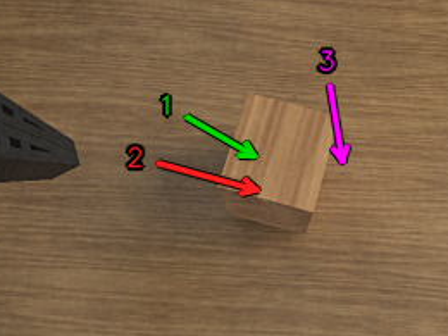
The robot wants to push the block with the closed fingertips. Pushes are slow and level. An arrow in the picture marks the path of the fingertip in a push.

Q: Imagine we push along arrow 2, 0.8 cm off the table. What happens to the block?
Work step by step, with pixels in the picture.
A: The push goes from (158, 163) to (256, 190).
In the picture, it goes mostly right.
The center of mass is at (279, 169). Projected to the push's height, it's at (278, 181).
The push's line passes below the center of mass.
Pushing right, below the center of mass, turns it counterclockwise.
Answer: It slides, and turns counterclockwise by about 15° (seen from above).
